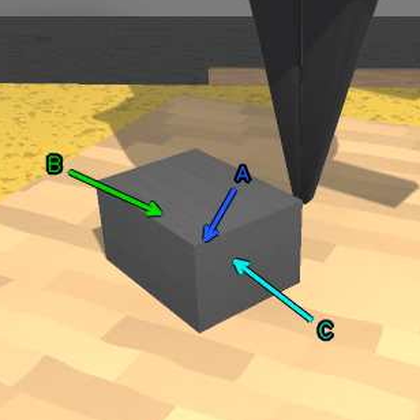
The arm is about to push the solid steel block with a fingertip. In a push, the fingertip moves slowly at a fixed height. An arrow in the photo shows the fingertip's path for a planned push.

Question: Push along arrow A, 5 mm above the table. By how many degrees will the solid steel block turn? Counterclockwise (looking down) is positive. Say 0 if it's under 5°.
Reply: 13
